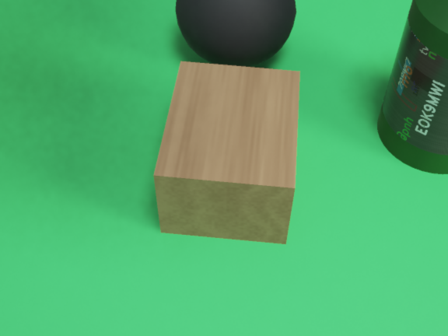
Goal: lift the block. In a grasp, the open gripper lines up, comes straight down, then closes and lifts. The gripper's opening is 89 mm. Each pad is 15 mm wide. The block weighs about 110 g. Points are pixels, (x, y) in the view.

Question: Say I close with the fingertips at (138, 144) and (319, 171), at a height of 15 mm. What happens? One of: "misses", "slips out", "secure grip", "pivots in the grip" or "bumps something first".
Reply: secure grip
